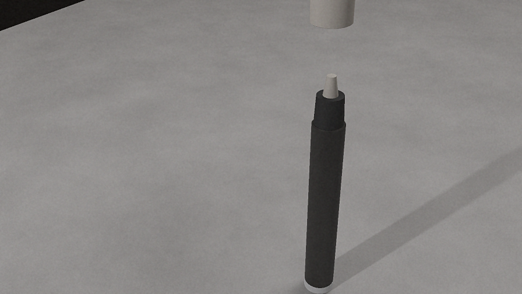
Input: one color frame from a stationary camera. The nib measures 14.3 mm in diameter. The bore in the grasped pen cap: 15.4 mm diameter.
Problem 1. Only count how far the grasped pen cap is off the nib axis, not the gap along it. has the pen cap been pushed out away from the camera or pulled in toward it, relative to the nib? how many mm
pulled in toward the camera, 2 mm

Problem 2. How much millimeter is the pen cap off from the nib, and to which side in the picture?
2 mm to the left
